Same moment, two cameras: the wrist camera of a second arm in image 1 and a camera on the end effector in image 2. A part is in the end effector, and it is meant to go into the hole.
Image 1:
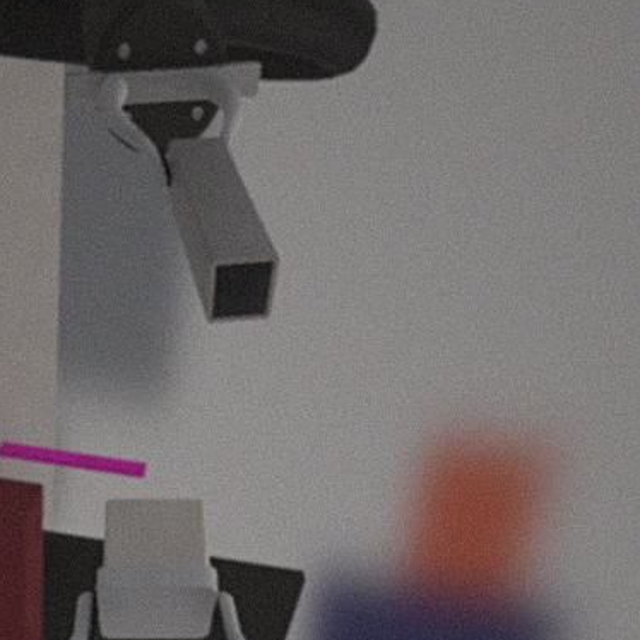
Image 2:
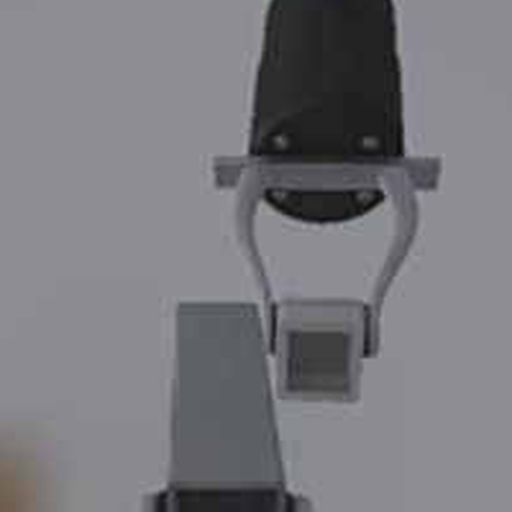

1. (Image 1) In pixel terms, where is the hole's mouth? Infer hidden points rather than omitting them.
(154, 527)
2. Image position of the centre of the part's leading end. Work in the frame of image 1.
(241, 290)
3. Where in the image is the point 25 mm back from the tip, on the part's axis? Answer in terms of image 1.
(225, 248)
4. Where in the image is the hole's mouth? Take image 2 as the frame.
(319, 362)
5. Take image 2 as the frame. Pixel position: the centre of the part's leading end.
(216, 341)
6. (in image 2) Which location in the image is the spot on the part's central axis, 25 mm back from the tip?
(218, 384)
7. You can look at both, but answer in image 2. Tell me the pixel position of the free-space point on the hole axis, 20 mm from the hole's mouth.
(319, 383)
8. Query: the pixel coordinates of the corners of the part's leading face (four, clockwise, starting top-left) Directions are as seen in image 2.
(176, 302), (259, 302), (256, 378), (176, 378)
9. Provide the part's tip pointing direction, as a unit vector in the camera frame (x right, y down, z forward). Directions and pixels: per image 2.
[0.02, -0.49, 0.87]
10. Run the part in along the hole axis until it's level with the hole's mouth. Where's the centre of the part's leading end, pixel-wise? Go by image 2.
(237, 280)
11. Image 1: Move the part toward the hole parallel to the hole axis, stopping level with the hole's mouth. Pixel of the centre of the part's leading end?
(264, 468)
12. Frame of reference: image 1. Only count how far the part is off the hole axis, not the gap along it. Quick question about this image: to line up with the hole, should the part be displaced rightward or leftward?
It should be displaced leftward.
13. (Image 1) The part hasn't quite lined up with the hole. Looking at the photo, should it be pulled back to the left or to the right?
It should be pulled back to the left.
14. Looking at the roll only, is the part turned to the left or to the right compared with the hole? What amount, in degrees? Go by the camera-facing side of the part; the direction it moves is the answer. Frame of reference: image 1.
1° left
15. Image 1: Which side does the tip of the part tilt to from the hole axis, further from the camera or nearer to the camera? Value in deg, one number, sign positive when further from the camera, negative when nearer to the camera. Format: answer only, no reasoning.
-5
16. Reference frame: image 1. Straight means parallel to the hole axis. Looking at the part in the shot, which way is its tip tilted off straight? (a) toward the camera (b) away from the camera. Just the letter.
a
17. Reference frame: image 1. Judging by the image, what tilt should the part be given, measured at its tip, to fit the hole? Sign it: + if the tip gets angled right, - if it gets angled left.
-7°
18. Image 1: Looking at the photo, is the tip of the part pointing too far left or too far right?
It's pointing too far right.
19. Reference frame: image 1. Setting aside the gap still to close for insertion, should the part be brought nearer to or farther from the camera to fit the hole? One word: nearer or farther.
farther
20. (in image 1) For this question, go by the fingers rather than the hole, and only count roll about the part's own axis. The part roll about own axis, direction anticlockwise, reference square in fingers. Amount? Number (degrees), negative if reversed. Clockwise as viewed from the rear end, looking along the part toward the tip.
0
